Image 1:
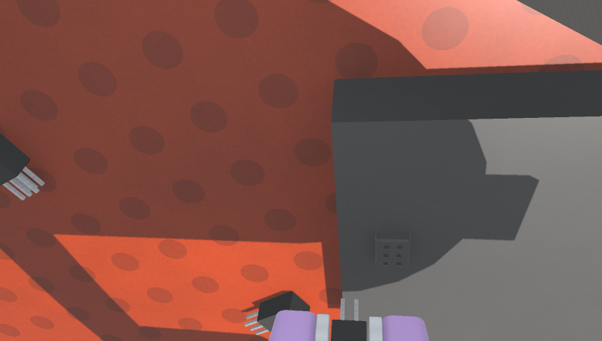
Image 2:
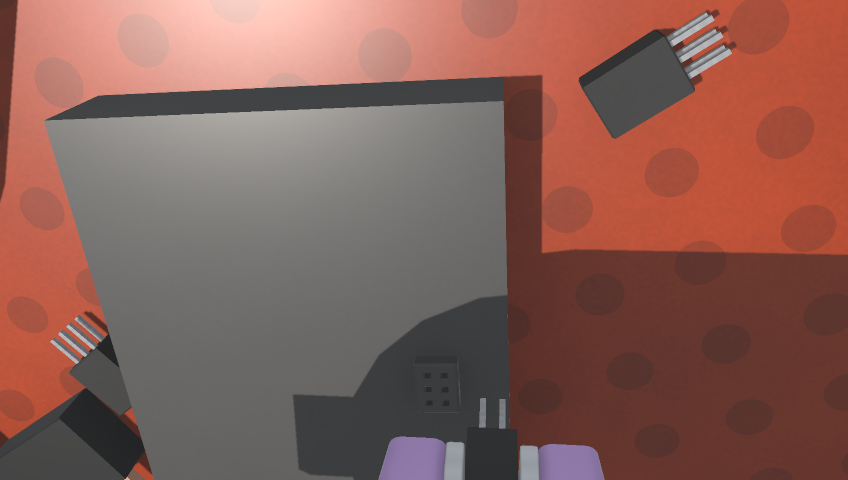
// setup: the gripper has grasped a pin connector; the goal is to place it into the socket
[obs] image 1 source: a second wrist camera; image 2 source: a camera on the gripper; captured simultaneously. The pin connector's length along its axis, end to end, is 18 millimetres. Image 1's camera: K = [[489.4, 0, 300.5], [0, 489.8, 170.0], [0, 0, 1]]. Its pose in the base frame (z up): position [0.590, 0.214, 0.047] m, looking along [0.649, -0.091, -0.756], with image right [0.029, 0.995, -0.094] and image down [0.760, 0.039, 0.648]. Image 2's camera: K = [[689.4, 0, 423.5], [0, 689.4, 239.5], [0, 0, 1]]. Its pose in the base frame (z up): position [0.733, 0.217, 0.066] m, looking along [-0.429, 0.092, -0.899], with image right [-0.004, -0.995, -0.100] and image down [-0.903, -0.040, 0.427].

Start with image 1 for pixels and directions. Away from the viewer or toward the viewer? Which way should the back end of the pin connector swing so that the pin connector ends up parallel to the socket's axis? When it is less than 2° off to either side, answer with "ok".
Away

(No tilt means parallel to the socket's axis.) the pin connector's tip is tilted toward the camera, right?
no

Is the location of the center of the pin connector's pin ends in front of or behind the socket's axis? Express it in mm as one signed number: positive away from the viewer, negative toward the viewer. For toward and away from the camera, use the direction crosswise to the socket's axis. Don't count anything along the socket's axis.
+4

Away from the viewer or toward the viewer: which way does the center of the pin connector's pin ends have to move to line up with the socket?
Toward

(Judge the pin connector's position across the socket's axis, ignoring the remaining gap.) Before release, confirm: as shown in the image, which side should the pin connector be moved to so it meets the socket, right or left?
Right

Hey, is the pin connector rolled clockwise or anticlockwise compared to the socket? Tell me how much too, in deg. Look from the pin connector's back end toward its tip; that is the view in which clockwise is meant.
2° clockwise

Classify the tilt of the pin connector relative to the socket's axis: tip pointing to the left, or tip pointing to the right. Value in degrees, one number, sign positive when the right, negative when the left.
-1

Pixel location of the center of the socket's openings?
(392, 256)

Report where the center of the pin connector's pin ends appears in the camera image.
(349, 309)

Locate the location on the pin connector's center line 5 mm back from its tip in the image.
(348, 330)

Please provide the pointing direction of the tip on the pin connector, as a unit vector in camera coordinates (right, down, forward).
[0.10, -0.54, 0.83]

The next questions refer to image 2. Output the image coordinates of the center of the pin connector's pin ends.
(492, 414)

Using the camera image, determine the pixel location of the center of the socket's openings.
(436, 390)

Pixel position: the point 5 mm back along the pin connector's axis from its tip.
(492, 443)

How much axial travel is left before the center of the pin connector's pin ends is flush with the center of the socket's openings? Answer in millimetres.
10 mm

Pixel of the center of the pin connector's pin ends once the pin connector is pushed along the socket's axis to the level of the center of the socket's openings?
(493, 369)

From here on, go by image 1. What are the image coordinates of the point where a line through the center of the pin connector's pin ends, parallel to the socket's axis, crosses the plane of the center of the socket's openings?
(350, 267)

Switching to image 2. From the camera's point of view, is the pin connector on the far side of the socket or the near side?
The near side

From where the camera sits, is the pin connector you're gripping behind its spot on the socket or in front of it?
In front
